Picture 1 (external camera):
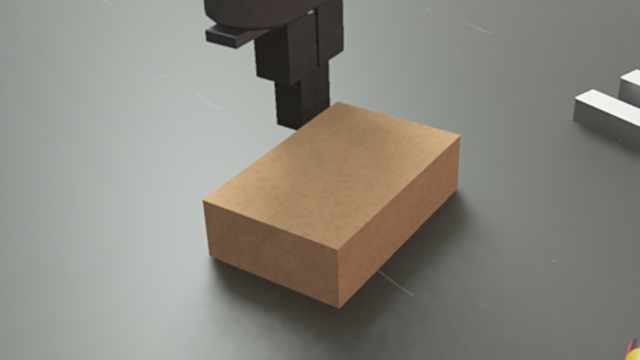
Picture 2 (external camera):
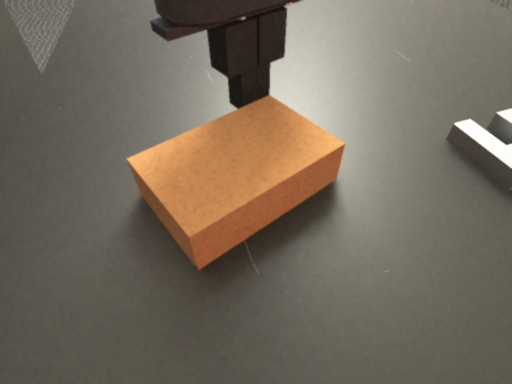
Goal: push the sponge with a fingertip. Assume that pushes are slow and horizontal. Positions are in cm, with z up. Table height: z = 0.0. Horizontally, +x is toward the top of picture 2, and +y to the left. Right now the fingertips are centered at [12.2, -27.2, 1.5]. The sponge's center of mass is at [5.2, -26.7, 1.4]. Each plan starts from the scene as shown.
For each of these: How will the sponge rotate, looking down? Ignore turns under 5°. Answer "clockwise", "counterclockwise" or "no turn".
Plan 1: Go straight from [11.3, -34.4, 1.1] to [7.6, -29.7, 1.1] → no turn
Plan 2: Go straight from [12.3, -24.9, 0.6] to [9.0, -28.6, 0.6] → clockwise
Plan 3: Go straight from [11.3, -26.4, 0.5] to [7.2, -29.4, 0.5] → clockwise
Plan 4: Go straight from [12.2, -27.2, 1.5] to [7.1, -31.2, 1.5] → clockwise
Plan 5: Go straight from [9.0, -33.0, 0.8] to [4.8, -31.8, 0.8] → clockwise
